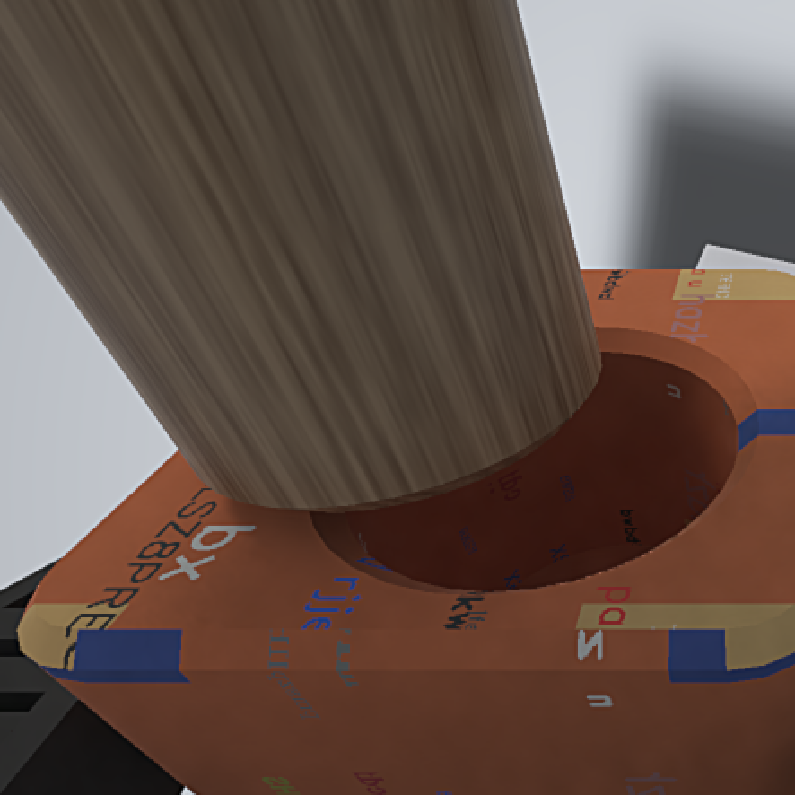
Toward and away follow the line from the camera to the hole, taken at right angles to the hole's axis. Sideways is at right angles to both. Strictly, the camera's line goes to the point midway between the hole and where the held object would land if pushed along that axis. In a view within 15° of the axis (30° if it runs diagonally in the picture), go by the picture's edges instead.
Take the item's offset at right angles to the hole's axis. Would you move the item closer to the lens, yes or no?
Yes

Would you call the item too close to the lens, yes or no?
No

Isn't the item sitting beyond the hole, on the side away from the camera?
Yes

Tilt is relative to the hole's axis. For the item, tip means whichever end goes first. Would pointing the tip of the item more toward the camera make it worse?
Yes

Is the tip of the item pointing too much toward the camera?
Yes

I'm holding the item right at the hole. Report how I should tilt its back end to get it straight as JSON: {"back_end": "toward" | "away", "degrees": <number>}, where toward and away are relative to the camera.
{"back_end": "toward", "degrees": 4}

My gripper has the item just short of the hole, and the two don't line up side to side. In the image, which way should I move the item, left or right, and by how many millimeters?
Right, 8.6 mm

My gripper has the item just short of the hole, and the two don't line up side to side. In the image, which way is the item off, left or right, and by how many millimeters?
Left, 8.6 mm
